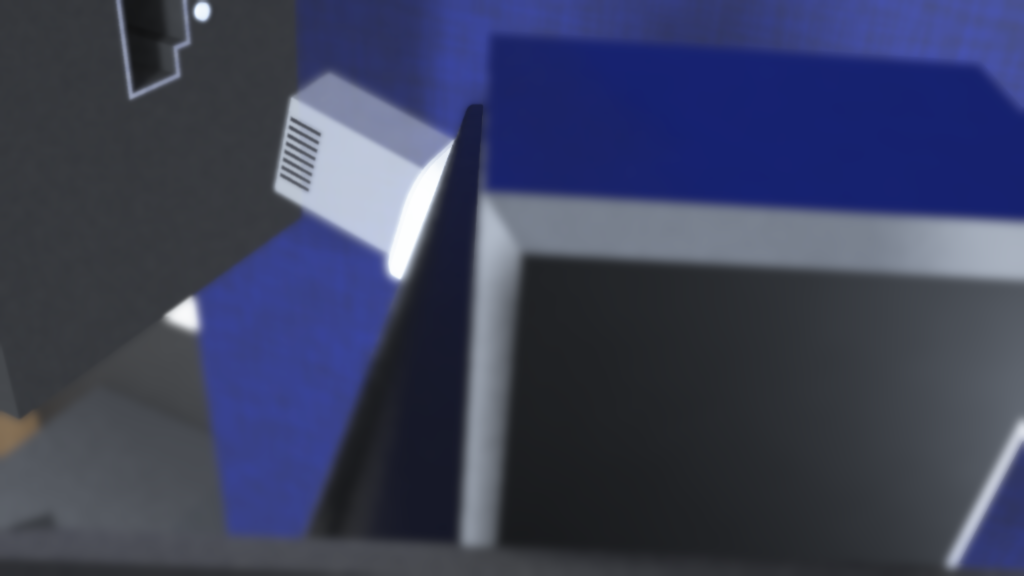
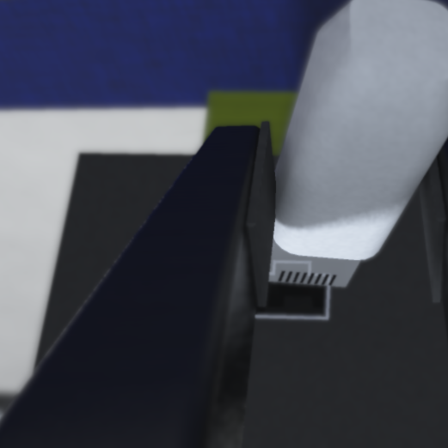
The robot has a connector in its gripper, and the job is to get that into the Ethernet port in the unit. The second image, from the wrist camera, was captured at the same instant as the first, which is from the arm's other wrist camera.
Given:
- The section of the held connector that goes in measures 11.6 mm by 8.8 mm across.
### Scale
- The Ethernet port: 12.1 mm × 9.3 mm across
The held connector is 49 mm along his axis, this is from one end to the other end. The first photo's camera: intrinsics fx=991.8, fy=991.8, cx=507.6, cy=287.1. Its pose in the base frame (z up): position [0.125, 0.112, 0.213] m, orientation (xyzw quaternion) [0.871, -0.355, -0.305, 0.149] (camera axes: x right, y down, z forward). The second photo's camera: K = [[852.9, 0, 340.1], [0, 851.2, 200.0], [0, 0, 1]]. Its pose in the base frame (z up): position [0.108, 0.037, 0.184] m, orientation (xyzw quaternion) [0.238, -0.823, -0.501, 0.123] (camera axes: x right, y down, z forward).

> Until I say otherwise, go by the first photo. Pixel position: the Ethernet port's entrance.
(148, 31)
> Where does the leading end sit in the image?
(299, 130)
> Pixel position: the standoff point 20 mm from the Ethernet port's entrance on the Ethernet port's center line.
(302, 75)
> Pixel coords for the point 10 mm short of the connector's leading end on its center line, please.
(383, 177)
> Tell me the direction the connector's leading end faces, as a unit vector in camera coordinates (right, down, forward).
[-0.87, -0.48, 0.13]
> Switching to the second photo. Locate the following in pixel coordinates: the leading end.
(304, 262)
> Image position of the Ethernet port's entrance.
(289, 295)
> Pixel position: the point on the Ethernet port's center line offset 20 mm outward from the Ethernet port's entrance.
(278, 243)
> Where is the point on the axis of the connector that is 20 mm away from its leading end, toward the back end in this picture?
(335, 192)
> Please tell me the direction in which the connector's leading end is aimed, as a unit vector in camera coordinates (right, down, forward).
[-0.22, 0.48, 0.85]
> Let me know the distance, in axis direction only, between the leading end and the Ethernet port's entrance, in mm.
22.2
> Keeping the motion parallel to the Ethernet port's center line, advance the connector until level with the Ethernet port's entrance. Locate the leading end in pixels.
(313, 318)
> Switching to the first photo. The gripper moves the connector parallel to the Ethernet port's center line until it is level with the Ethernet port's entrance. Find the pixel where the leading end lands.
(127, 78)
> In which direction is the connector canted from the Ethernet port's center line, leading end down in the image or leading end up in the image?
up
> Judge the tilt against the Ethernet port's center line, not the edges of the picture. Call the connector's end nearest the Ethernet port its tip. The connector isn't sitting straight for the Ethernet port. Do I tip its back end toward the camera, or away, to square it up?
Toward
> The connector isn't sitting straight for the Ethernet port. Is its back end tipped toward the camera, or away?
Away
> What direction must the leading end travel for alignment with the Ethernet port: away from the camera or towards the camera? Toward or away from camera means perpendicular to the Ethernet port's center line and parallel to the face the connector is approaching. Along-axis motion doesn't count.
away
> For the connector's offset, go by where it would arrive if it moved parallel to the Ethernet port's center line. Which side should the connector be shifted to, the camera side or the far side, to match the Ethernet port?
The far side, 1.4 mm.
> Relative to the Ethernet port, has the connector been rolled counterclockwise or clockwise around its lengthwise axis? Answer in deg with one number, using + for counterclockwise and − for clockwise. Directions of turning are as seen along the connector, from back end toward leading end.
3
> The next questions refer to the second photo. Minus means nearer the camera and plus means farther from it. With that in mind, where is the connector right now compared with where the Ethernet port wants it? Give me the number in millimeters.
-4.7 mm
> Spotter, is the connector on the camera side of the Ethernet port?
Yes
